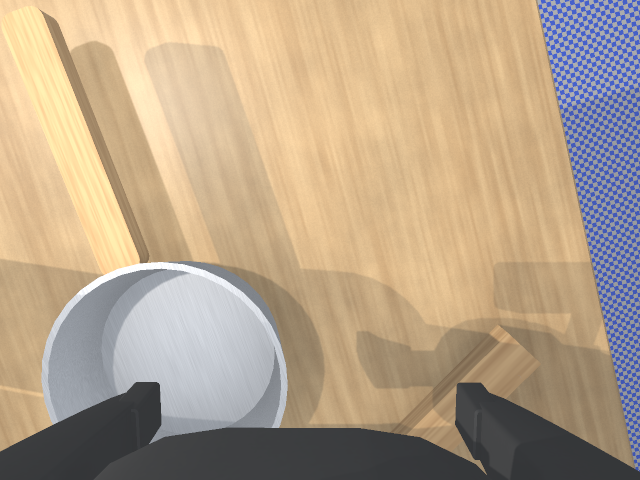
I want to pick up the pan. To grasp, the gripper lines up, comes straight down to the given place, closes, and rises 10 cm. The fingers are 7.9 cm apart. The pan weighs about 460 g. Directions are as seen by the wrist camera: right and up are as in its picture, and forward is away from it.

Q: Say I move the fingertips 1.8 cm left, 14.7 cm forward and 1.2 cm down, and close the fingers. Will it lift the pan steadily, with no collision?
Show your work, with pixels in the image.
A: Open fingertips: [214, 337] and [351, 337]
Their height above the table: 2.6 cm
Way in: clear.
The fingers overlap it by 2.3 cm from their tips.
Width at the pads: 0.9 cm
Once gripped, the pads press on it about 20° from head-on.
Weight: about 460 g
Center of mass: [174, 345], 6.4 cm horizontally from the middle of where it's gripped
That's more twist than the pads can resist.
Answer: No

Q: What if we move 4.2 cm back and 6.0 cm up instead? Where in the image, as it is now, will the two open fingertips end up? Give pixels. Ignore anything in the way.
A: [85, 151] and [520, 150]

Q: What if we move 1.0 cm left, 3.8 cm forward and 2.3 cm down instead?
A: [169, 432] and [395, 433]

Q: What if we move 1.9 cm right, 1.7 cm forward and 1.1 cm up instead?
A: [242, 350] and [502, 350]
